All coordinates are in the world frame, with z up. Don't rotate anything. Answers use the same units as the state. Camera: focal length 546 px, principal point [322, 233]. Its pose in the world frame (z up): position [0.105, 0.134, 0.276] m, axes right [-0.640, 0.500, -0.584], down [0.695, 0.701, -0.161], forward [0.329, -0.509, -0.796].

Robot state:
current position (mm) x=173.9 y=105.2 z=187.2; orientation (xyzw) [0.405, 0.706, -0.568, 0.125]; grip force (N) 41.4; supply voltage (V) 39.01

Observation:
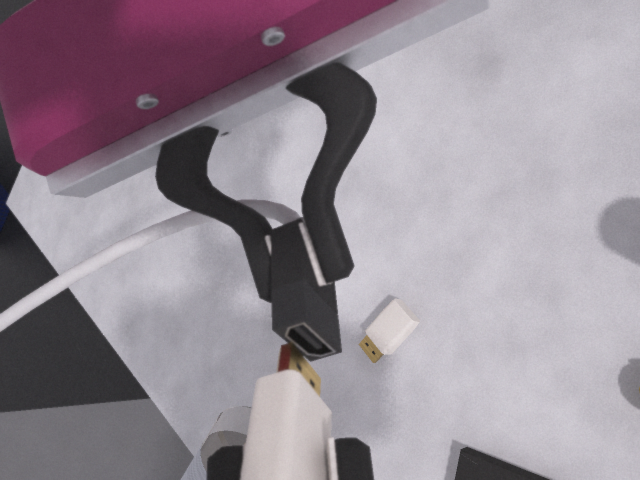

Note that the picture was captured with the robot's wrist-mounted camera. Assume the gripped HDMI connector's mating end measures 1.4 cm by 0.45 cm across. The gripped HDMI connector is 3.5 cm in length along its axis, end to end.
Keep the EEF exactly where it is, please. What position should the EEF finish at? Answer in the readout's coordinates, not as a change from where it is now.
x=173.9 y=105.2 z=187.2
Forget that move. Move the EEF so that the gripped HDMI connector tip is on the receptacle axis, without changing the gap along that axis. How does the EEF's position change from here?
x=-4.7 y=0.9 z=1.5
